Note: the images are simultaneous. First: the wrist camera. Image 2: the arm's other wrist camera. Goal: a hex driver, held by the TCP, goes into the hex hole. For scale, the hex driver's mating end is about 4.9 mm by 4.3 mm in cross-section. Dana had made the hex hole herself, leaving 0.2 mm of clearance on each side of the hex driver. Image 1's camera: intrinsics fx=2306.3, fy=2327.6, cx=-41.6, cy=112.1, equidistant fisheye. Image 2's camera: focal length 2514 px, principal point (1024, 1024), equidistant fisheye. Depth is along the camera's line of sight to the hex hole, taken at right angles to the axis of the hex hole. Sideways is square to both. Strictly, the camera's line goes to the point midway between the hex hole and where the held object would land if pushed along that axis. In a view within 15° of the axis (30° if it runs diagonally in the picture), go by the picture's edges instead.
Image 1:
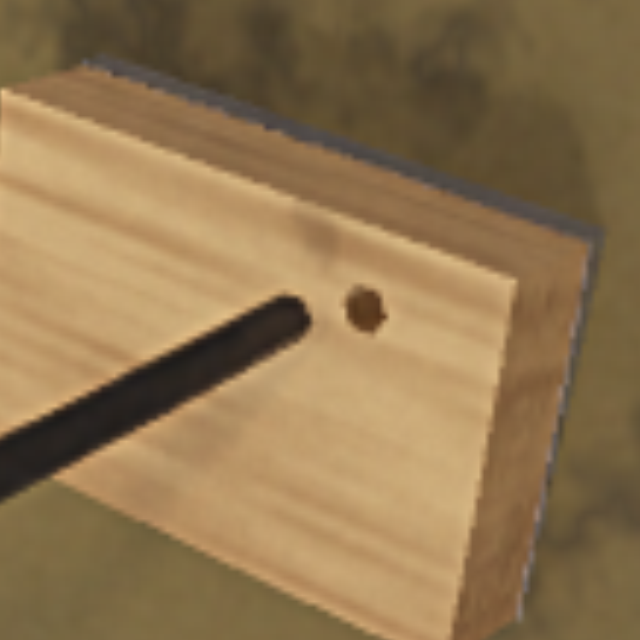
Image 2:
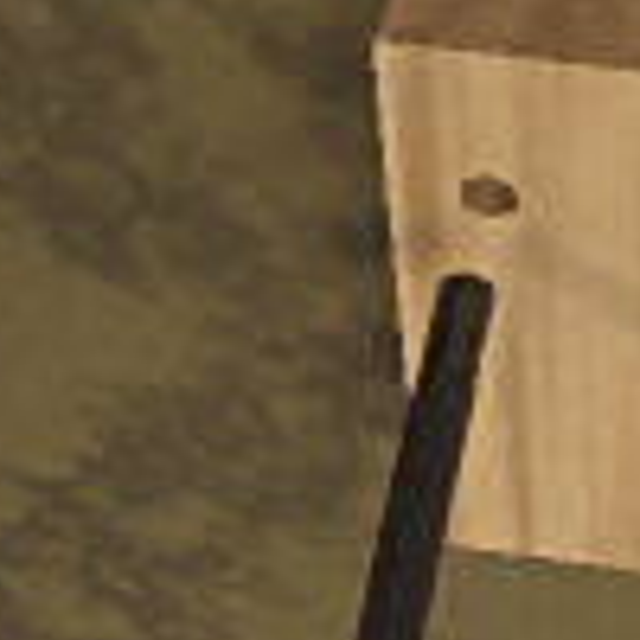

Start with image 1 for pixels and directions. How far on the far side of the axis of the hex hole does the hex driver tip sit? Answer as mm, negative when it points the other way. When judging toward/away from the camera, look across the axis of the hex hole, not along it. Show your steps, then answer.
Image 1: tip at (294, 315), hex hole at (364, 309)
Image 2: tip at (468, 288), hex hole at (488, 196)
Let g be the gap along the axis, d the offset away from image 1's camera, and s the offset downward in image 1
s ≈ -2.2 mm
In image 1 it looks 6.3 mm out along the axis: 0.61 g + 0.79 d + 0.01 s = 6.3
In image 2 it looks 0.8 mm across the axis (right is positive): 0.8 d + 0.6 s = 0.8
Solving: g = 6.9 mm, d = 2.6 mm
Final answer: 2.6
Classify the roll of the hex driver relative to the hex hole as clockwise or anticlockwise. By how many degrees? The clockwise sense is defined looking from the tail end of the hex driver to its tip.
Can't tell exactly from this view: probably between 20° clockwise and 8° anticlockwise. I'd look again from closer, or from another side.
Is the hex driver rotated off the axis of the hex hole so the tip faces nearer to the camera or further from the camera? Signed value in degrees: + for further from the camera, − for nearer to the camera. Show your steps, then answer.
Tip at (294, 315)
30 mm back along its center line: (89, 423)
If it were straight, that would be at (90, 404)
The difference has a component of 8.7 px further from the camera
At about 8.28 px/mm, that's 8.7 / 8.28 = 1.1 mm
Its tail end leans asin(1.1 / 30) = 2° that way, so its tip points nearer to the camera
Final answer: -2
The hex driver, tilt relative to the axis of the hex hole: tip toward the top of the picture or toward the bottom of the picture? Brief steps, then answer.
Tip at (294, 315)
30 mm back along its center line: (89, 423)
If it were straight, that would be at (90, 404)
The difference has a component of 17.1 px toward the bottom of the picture
At about 11.72 px/mm, that's 17.1 / 11.72 = 1.5 mm
Its tail end leans asin(1.5 / 30) = 3° that way, so its tip points toward the top of the picture
Final answer: Up
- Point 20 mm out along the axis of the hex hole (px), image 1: (241, 365)
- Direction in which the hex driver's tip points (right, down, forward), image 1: [0.69, -0.24, 0.68]
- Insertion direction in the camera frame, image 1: [0.69, -0.19, 0.70]
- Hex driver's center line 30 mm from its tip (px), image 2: (398, 596)
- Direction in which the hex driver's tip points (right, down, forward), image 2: [0.05, -0.90, 0.44]
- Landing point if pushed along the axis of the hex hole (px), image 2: (489, 225)
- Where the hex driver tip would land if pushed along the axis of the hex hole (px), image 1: (336, 297)
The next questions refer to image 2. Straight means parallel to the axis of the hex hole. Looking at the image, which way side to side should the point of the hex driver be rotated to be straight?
Right
